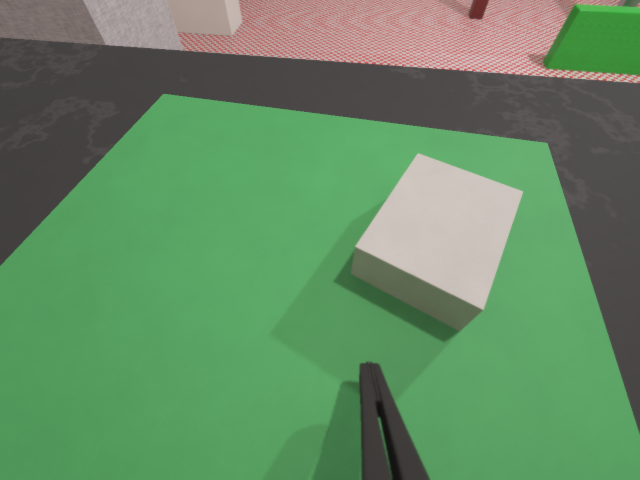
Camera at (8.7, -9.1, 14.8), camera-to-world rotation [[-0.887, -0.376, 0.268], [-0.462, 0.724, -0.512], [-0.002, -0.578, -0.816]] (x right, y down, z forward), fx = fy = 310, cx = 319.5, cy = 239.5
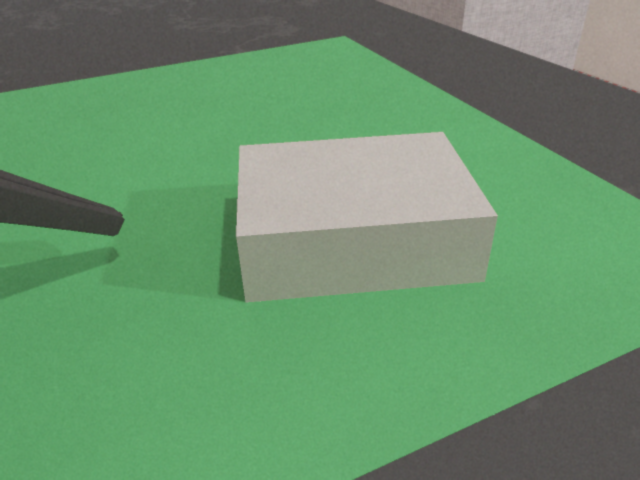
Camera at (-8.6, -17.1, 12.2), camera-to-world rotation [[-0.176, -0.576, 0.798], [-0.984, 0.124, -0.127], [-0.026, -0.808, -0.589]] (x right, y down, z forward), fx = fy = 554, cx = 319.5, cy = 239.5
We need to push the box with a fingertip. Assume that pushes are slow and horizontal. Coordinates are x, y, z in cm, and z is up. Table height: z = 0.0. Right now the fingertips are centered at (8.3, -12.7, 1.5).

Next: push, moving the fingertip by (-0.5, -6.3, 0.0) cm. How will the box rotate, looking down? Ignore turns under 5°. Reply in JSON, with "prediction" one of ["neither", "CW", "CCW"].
{"prediction": "neither"}

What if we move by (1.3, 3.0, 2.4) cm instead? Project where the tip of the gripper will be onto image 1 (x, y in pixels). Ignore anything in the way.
(299, 422)
